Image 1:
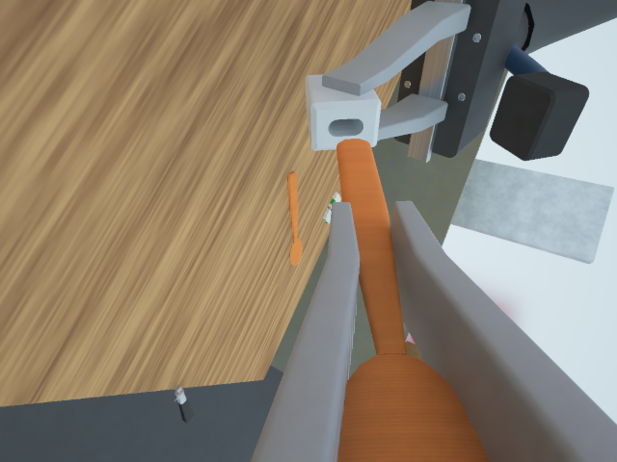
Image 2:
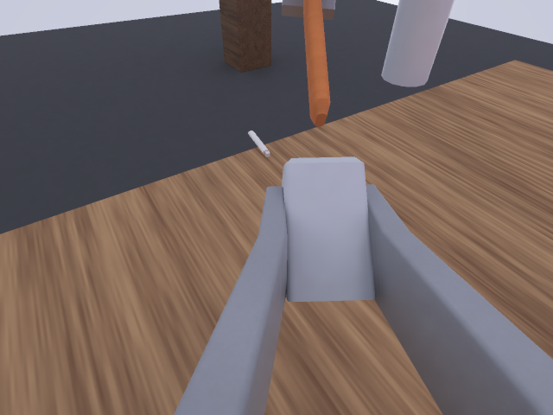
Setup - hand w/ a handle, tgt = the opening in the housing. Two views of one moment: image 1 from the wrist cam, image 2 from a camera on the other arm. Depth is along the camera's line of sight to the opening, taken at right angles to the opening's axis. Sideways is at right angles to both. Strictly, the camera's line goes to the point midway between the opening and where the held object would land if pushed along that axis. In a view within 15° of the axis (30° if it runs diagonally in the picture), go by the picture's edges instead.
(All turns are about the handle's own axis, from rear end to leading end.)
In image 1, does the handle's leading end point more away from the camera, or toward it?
Away
